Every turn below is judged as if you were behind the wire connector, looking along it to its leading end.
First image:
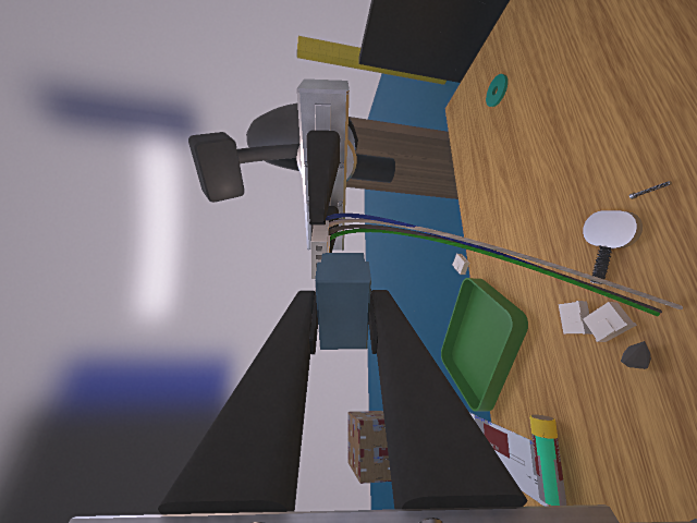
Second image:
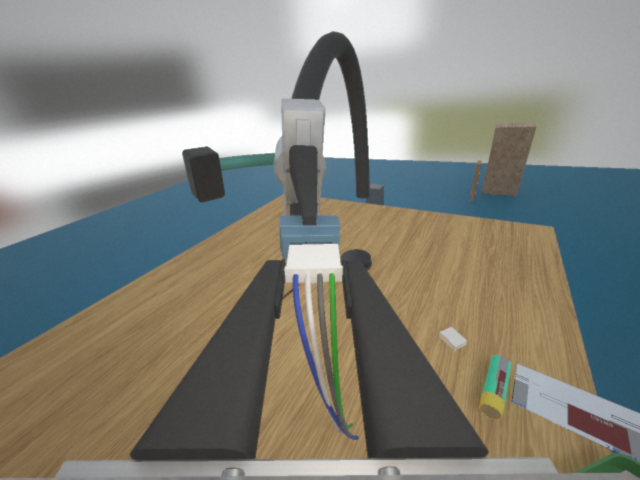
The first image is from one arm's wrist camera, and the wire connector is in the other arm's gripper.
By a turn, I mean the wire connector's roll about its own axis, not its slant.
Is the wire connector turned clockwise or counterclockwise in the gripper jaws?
Counterclockwise
